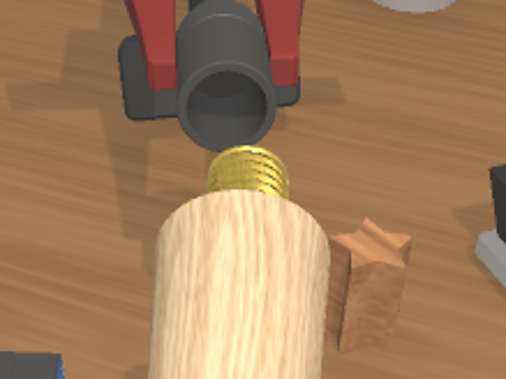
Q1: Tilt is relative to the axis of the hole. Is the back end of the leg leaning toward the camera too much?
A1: No

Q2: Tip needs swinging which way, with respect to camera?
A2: Away from the camera.

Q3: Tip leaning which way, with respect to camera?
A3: Toward the camera.

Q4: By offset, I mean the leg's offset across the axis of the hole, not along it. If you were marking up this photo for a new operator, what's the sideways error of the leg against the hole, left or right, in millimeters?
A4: Right, 3 mm

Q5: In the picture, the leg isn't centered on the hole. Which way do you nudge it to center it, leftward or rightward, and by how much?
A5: Leftward, 3 mm

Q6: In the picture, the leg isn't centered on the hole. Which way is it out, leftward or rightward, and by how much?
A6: Rightward, 3 mm

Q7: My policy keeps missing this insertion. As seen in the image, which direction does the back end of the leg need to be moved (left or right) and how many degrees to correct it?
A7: Right, 7 degrees

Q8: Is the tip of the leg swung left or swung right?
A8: It's swung right.
